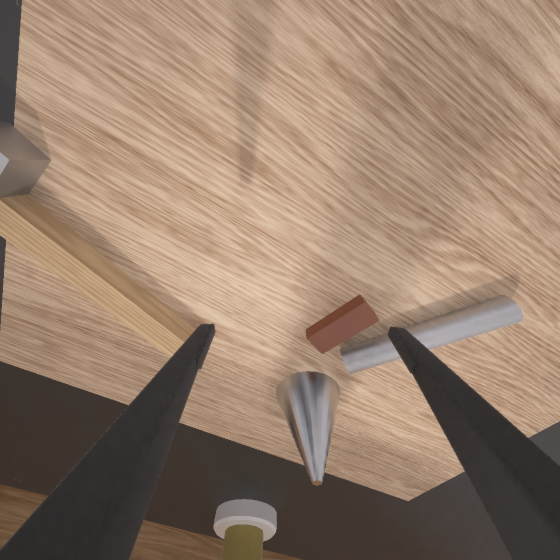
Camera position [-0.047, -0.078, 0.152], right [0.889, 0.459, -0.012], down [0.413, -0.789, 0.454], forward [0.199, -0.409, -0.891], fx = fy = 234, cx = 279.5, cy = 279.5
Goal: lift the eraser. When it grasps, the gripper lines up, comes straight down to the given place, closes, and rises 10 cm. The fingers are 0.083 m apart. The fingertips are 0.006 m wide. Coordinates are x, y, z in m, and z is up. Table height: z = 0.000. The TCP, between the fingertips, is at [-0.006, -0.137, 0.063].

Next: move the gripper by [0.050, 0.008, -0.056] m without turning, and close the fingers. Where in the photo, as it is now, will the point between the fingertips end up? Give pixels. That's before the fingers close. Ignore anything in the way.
[362, 297]

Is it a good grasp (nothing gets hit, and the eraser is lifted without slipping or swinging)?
No
